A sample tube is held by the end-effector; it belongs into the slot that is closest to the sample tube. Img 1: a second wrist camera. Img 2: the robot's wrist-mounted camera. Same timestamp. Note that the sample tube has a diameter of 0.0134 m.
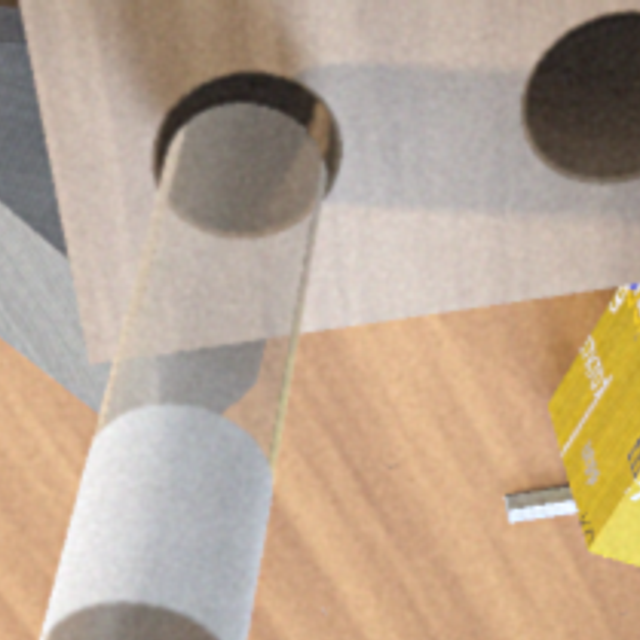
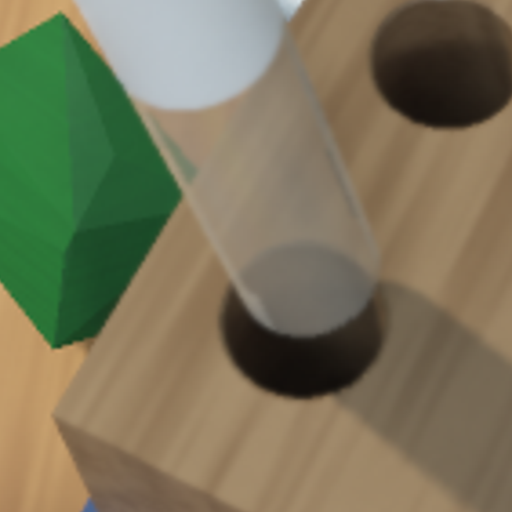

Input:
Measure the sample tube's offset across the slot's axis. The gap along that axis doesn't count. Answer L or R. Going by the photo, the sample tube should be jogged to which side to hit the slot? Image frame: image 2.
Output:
L

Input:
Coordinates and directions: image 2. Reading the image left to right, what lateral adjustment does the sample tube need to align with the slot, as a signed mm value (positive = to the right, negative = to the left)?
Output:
-1.1 mm

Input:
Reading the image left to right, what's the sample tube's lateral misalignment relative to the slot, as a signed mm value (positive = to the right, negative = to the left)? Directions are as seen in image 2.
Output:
+1.1 mm

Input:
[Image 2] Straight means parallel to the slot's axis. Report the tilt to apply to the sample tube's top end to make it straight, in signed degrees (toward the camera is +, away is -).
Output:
+5°

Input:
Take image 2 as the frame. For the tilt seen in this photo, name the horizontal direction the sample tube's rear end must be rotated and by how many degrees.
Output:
Right, 10°

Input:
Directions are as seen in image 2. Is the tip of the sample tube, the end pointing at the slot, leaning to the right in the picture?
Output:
Yes

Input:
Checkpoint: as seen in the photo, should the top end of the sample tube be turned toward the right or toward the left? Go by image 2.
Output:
right

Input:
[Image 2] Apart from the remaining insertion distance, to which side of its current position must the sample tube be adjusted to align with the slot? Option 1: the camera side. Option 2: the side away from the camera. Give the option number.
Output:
1
